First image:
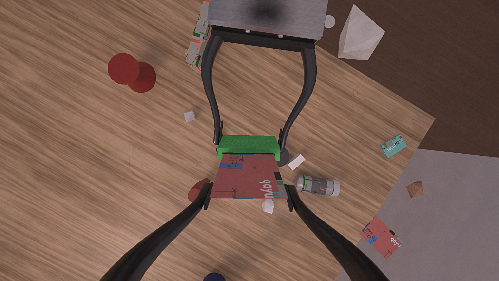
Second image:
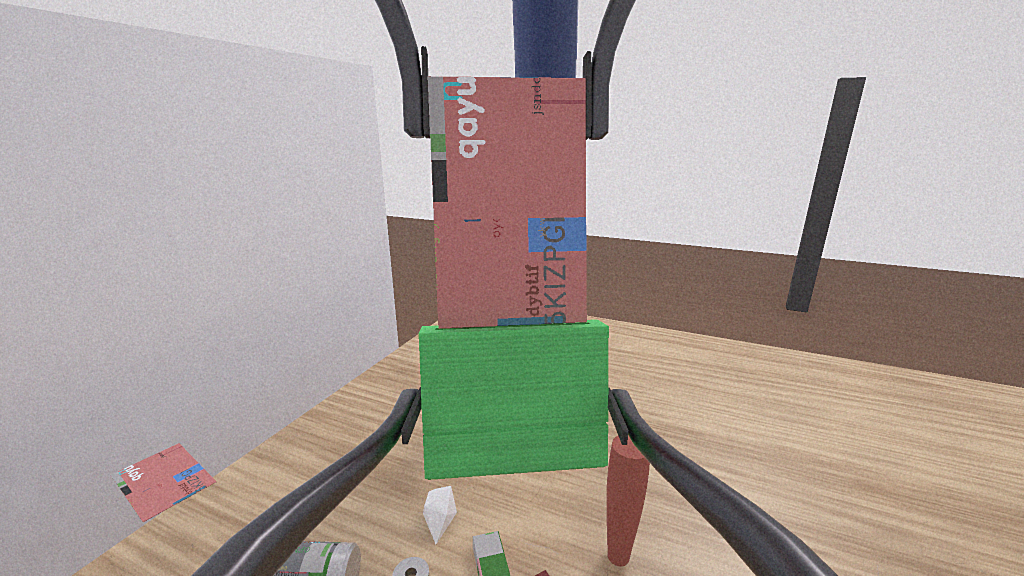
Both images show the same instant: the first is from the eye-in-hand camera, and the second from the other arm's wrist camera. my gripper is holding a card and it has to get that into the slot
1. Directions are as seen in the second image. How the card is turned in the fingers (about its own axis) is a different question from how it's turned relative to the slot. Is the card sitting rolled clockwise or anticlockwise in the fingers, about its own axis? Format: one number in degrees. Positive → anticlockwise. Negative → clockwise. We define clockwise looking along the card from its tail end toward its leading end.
0
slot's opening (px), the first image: (248, 154)
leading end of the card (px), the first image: (248, 154)
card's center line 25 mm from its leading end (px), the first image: (248, 163)
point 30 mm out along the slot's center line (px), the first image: (248, 165)
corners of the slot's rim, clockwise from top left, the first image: (222, 152), (275, 153), (275, 156), (222, 155)
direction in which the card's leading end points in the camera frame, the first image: [0.00, -0.29, 0.96]
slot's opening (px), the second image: (513, 326)
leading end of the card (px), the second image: (513, 325)
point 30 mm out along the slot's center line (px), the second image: (512, 243)
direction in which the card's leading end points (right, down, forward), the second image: [0.02, 0.99, 0.11]
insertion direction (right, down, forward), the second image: [0.02, 0.99, 0.11]
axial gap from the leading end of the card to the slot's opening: 0.3 mm
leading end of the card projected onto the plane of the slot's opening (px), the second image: (513, 326)
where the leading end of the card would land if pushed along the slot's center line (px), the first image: (248, 154)
